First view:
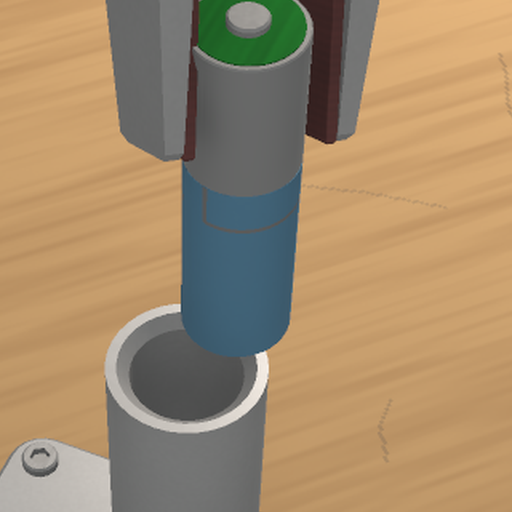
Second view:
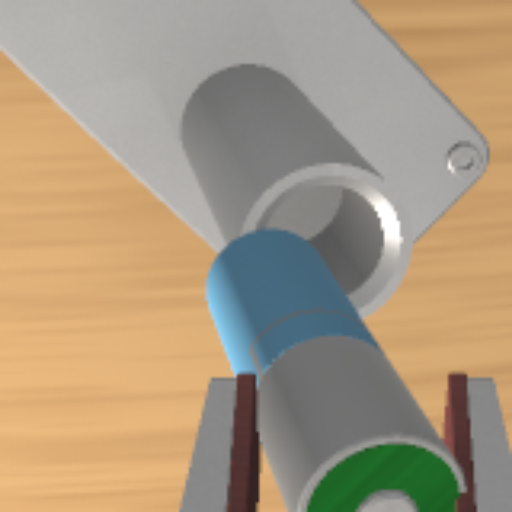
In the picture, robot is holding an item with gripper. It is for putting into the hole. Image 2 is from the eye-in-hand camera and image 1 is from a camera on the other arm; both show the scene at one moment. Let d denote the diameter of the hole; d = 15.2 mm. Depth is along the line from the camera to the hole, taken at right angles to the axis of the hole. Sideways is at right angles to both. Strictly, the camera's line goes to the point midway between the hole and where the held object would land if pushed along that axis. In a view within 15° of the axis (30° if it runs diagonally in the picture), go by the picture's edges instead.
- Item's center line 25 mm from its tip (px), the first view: (241, 183)
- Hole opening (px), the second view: (326, 249)
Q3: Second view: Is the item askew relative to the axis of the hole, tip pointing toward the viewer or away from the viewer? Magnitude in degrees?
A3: 0°
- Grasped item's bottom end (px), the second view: (266, 285)
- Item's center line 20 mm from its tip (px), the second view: (303, 358)
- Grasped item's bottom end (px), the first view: (235, 316)
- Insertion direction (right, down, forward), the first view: [-0.01, 0.60, 0.80]
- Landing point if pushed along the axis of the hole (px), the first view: (234, 333)
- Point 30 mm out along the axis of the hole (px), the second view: (398, 354)
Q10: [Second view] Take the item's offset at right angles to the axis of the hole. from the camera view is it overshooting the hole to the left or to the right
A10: to the left
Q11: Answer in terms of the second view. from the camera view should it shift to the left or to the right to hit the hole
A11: to the right
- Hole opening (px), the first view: (186, 366)
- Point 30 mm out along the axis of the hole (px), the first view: (188, 209)
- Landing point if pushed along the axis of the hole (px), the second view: (260, 274)
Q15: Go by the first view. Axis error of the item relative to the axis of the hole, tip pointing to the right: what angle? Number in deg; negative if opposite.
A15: 0
